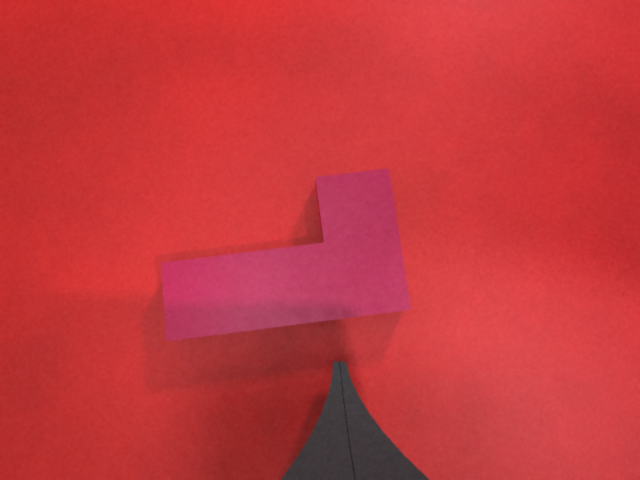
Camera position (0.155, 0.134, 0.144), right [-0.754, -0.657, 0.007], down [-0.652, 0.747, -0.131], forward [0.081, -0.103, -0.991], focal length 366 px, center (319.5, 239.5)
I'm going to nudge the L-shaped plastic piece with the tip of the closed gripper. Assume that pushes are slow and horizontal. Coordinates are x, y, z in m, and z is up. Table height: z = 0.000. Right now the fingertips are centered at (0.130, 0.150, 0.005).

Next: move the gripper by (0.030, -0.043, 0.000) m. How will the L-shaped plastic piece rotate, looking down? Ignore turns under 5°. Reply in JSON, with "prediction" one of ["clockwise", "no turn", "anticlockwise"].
{"prediction": "anticlockwise"}

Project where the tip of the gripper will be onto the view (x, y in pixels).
(351, 227)

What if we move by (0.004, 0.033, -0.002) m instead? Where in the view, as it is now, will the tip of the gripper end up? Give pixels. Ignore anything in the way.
(271, 430)

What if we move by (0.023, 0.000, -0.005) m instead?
(293, 325)
